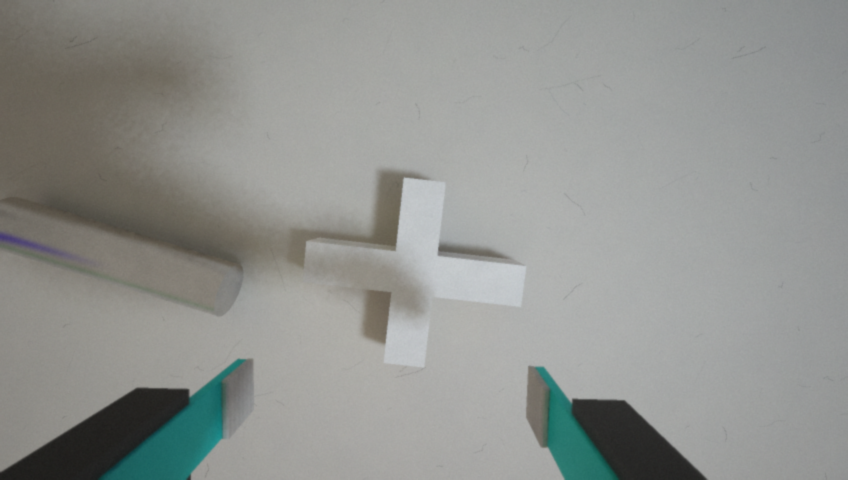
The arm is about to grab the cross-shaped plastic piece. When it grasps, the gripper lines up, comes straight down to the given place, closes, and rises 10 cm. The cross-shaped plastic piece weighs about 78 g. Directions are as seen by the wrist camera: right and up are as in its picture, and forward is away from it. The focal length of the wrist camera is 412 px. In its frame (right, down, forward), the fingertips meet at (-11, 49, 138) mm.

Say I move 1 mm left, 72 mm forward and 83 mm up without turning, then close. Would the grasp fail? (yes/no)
no

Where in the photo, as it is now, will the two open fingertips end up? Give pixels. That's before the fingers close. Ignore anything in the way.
(309, 170) and (488, 175)

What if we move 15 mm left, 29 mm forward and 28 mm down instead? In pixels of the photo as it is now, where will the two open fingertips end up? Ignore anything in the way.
(245, 429) and (470, 435)

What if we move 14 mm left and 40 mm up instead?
(211, 264) and (483, 271)

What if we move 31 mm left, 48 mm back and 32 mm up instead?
(23, 315) and (440, 326)
